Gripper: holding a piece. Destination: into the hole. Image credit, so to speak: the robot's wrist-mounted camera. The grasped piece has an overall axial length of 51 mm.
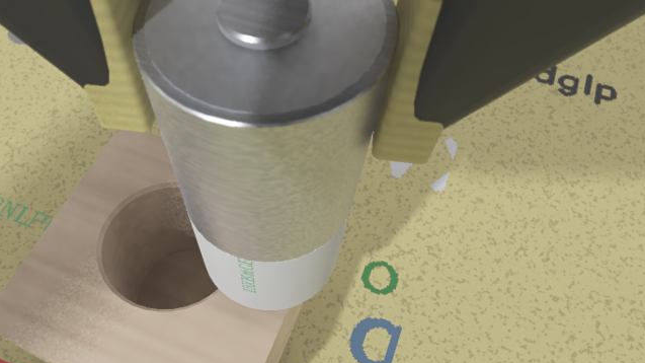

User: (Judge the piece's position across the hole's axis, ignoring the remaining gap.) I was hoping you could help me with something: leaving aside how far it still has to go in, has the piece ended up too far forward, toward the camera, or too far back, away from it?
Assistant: forward

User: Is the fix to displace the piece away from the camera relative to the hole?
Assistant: Yes

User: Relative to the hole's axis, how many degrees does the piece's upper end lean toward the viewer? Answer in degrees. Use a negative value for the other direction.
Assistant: +1

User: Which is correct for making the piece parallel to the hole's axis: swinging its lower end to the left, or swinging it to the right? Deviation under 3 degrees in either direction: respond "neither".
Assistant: neither

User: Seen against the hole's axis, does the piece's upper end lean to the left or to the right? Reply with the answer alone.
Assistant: Left
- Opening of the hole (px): (169, 242)
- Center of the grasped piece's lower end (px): (270, 247)
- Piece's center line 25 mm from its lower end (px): (268, 171)
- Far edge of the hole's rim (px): (162, 186)
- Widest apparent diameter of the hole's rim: 140 px
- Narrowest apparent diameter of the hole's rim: 120 px
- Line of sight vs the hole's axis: 31 degrees
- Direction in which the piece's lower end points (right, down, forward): [0.03, 0.39, 0.92]
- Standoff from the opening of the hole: 3 mm
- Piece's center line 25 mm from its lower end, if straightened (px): (271, 167)
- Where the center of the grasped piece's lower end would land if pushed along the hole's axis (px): (269, 254)
